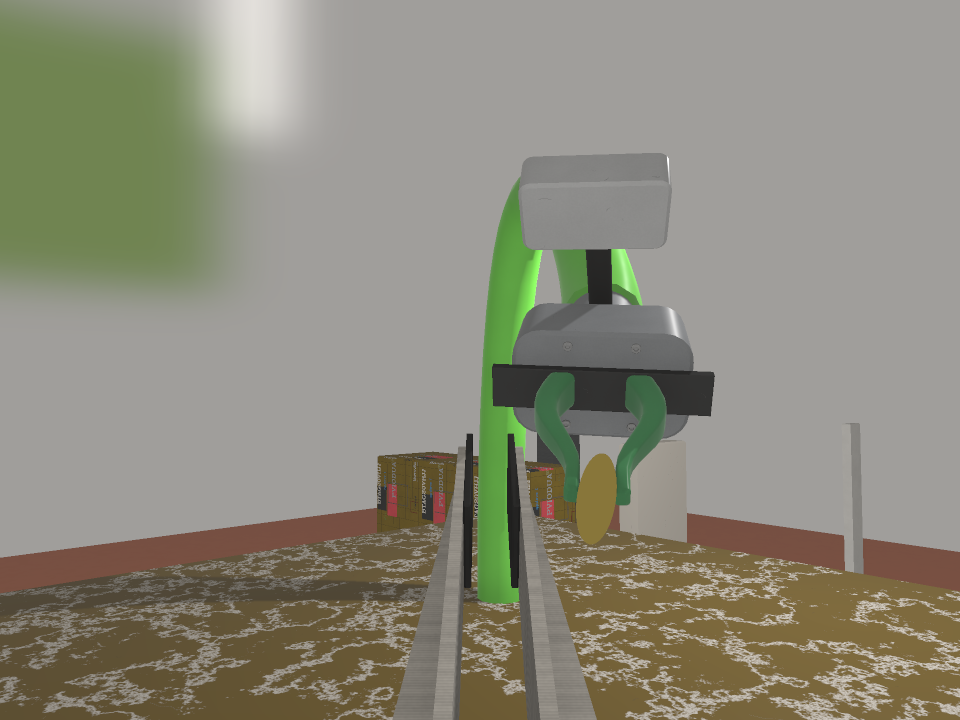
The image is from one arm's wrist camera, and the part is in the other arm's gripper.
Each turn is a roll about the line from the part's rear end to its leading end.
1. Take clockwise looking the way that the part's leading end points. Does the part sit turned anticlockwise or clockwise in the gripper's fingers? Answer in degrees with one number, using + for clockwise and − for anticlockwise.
-6.6
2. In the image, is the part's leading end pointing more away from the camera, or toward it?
toward
